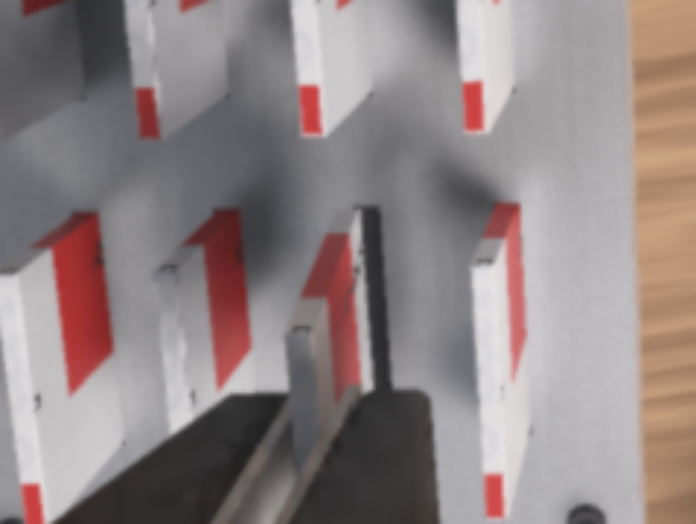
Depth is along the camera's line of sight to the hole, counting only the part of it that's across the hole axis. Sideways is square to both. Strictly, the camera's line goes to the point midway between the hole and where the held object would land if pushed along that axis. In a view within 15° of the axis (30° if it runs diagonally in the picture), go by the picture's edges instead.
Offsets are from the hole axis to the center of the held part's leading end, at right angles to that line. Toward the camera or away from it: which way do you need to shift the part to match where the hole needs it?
Away
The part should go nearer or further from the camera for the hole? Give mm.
Further, 2.3 mm.
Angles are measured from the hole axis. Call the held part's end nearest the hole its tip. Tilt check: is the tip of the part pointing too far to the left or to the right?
left
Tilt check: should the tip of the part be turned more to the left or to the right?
right
